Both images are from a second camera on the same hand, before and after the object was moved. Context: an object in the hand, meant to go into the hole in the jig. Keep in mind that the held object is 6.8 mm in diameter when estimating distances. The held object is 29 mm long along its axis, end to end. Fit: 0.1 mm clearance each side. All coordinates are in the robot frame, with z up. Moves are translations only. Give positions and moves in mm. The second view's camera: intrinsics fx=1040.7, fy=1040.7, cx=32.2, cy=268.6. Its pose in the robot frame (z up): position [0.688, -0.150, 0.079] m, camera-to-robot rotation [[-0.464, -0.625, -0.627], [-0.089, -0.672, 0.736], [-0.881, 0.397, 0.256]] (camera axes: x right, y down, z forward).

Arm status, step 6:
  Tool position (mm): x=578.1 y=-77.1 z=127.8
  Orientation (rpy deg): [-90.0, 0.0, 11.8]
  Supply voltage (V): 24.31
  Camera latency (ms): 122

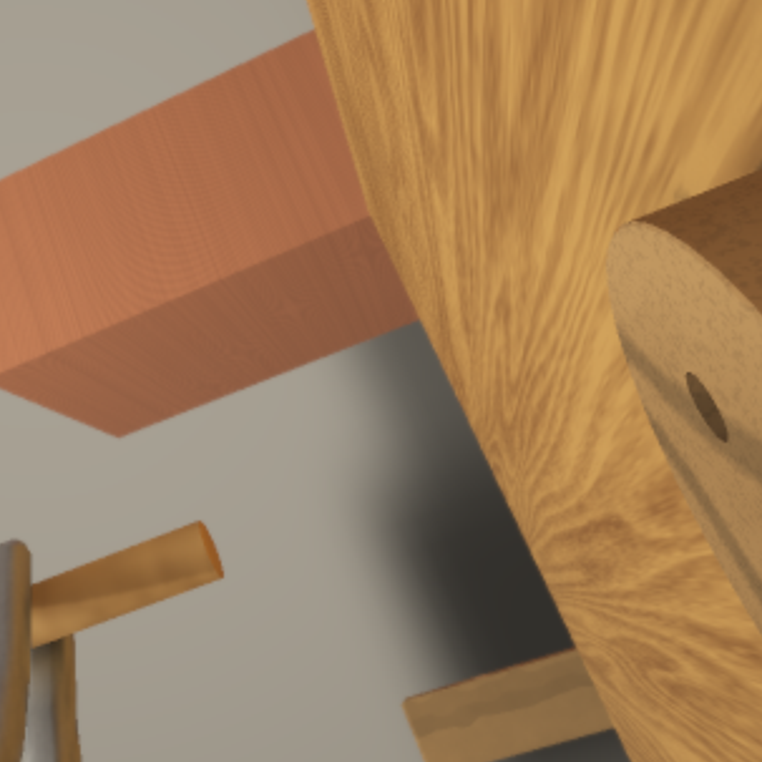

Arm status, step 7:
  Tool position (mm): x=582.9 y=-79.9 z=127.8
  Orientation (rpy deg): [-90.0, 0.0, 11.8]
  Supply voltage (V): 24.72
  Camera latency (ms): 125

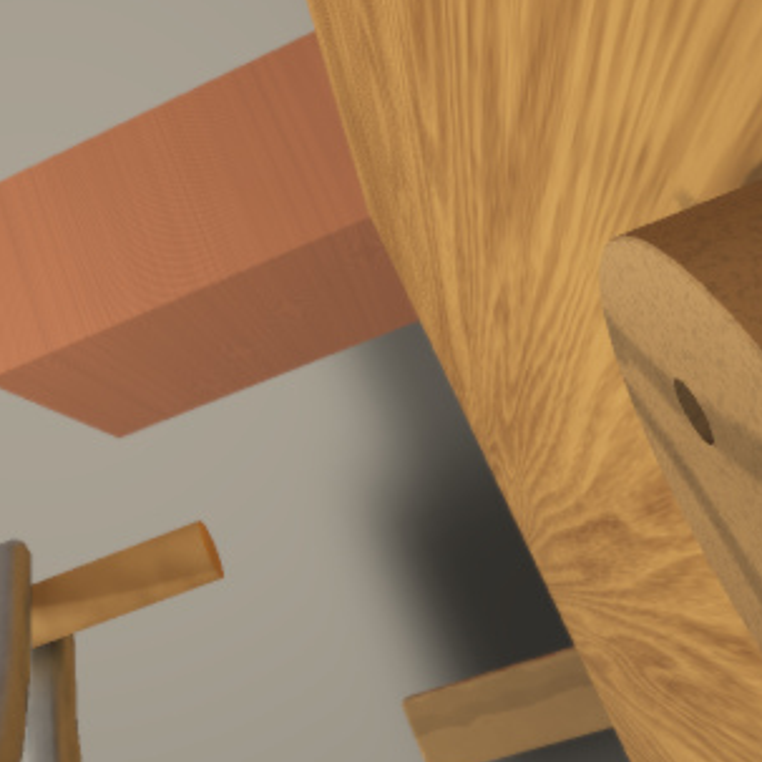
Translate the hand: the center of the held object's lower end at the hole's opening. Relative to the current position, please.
x=0.3 y=-3.7 z=-50.8

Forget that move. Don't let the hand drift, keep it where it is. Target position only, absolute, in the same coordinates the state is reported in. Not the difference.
x=582.9 y=-79.9 z=127.8
